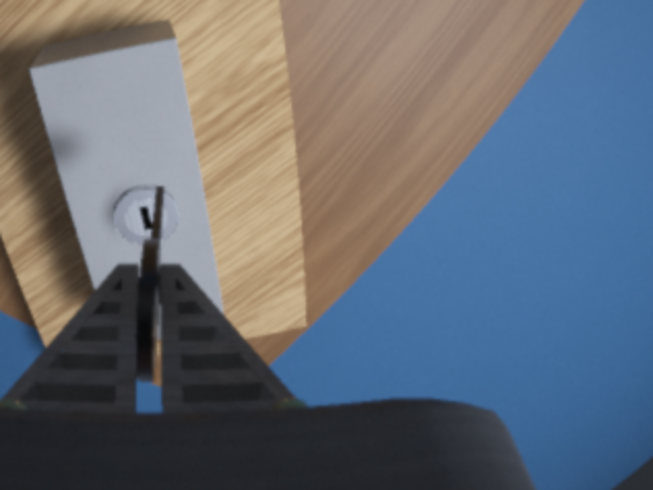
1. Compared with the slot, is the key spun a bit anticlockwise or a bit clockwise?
clockwise
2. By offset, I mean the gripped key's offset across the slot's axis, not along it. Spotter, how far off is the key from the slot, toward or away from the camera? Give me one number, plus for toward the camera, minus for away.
+26 mm
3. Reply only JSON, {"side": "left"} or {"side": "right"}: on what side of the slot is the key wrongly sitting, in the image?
{"side": "right"}
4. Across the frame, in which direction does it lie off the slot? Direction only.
right
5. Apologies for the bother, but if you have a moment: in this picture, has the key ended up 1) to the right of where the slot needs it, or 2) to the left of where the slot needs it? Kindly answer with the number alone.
1
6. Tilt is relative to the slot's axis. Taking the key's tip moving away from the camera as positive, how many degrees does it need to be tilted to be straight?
3°
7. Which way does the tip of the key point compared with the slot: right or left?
Right
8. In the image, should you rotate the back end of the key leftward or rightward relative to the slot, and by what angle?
Rightward, 6°
